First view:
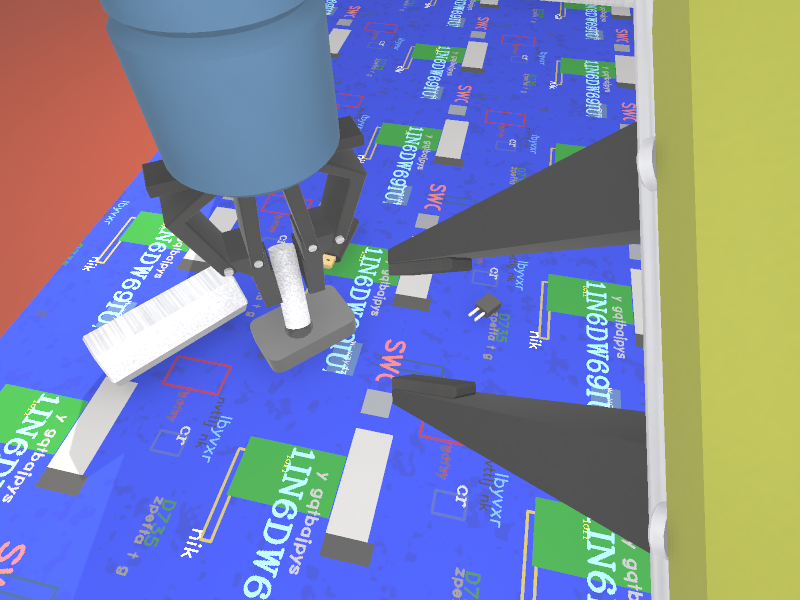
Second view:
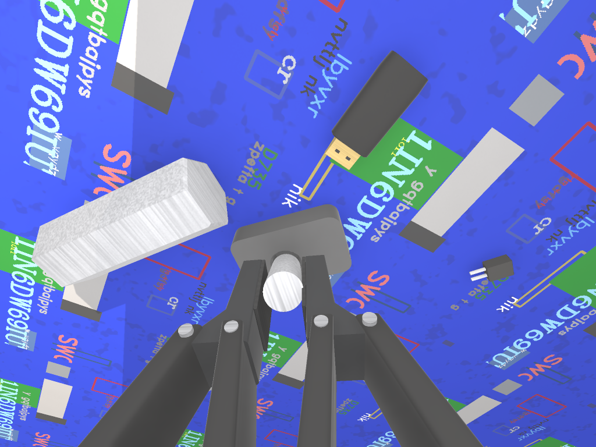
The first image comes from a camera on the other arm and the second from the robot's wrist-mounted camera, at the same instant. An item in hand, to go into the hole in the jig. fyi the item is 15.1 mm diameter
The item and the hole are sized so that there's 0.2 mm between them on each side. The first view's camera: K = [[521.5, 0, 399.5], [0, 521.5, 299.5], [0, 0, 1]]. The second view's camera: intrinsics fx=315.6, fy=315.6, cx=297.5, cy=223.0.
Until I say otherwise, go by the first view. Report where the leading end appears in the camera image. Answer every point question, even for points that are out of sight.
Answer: x=298, y=323
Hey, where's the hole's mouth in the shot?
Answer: x=298, y=327
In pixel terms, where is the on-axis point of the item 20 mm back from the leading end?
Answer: x=291, y=293
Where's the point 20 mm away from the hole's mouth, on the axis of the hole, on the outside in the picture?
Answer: x=293, y=307
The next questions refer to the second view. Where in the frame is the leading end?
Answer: x=286, y=268
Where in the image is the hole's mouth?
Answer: x=286, y=263
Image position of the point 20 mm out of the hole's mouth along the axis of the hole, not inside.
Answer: x=284, y=289
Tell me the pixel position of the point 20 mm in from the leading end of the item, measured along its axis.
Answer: x=285, y=275
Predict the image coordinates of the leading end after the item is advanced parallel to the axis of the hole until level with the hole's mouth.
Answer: x=286, y=263
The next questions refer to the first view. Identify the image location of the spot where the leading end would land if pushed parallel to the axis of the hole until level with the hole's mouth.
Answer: x=299, y=327
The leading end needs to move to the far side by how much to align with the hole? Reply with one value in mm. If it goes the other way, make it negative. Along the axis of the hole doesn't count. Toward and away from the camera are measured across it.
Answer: 0.1
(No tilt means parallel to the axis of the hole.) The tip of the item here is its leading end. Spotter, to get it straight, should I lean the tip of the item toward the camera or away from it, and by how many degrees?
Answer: Away from the camera, 29°
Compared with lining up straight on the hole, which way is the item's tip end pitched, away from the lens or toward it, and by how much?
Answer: Toward the lens, 29°
